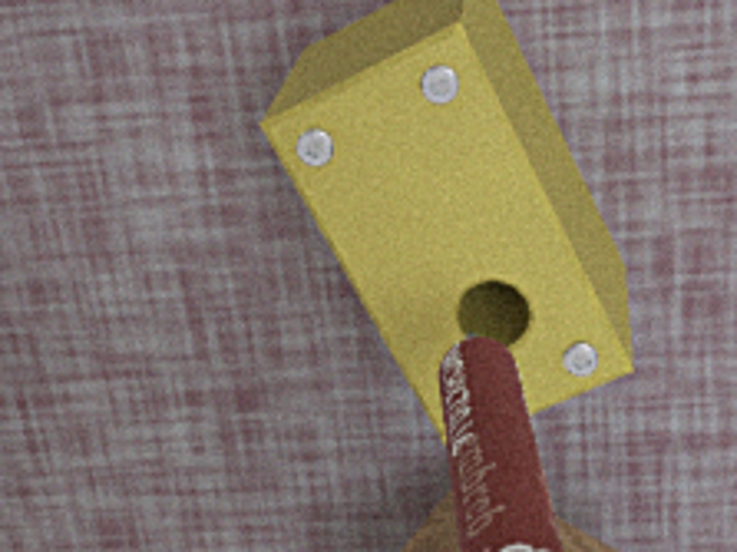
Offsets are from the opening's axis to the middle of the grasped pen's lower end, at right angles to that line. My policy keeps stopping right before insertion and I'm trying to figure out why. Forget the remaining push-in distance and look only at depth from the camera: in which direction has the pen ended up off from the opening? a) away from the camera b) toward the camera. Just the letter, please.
b
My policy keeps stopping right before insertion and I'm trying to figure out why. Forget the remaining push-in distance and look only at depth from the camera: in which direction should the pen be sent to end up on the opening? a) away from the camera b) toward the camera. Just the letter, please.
a
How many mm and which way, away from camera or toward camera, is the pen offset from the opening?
3 mm toward the camera.
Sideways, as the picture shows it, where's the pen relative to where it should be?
Too far left
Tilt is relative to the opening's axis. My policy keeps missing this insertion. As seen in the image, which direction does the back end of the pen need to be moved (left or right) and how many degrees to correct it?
Left, 6 degrees
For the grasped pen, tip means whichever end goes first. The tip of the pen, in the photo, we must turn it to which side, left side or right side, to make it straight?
right
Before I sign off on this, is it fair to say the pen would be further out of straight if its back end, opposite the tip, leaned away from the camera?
No
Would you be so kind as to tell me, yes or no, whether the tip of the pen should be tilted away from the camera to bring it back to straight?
No
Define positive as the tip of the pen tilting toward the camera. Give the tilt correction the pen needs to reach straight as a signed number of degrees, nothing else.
5
